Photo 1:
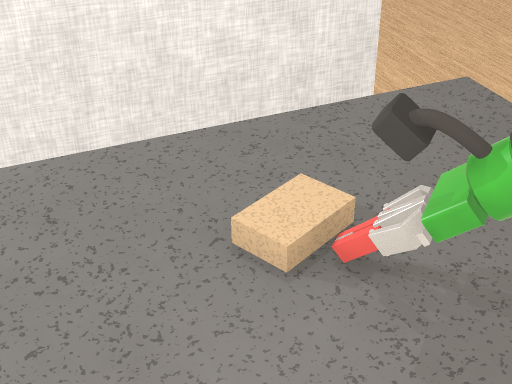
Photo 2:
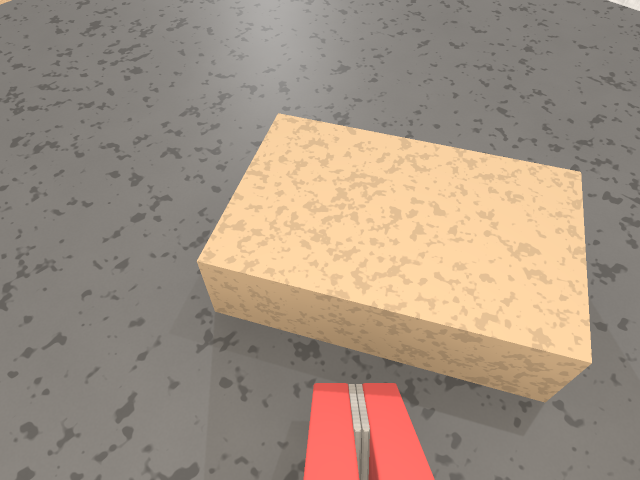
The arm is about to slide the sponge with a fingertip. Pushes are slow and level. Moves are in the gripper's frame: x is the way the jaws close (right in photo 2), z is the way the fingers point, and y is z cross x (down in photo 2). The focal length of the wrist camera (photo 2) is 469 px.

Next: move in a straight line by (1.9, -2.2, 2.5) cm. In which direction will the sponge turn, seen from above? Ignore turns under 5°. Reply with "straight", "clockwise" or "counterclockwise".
counterclockwise

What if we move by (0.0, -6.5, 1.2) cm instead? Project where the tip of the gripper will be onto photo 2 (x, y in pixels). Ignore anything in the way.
(355, 173)

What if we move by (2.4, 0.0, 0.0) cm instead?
(441, 416)

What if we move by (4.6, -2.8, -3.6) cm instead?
(617, 396)
